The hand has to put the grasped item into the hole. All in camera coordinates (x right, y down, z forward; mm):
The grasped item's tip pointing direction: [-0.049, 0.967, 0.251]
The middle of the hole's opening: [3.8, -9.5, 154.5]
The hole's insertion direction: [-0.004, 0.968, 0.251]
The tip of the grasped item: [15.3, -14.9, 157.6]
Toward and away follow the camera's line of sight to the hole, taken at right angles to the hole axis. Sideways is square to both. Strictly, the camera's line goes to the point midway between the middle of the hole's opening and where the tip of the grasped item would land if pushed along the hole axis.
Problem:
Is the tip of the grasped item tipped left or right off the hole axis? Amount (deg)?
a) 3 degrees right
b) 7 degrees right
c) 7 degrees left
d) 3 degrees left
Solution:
d
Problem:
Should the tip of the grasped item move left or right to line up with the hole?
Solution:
left
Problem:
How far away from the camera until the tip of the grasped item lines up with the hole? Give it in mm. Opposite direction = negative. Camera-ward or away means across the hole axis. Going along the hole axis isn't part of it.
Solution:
-5
